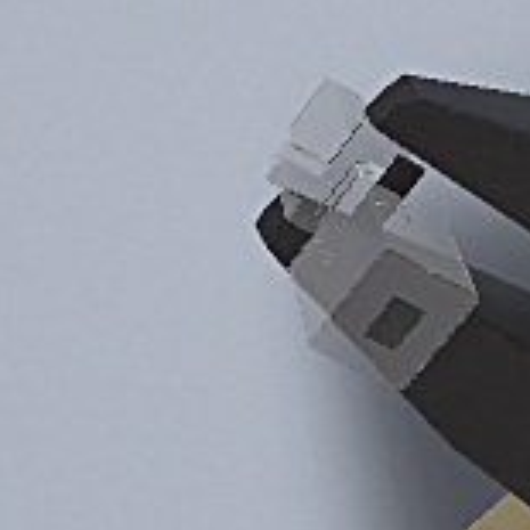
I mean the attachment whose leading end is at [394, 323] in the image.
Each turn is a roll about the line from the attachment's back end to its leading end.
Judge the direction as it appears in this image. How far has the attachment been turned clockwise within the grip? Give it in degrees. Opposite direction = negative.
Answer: -8
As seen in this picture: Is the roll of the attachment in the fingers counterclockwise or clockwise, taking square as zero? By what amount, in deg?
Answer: counterclockwise, 8 deg
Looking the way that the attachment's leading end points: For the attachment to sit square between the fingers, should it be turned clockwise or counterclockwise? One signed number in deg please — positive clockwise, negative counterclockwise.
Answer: -8
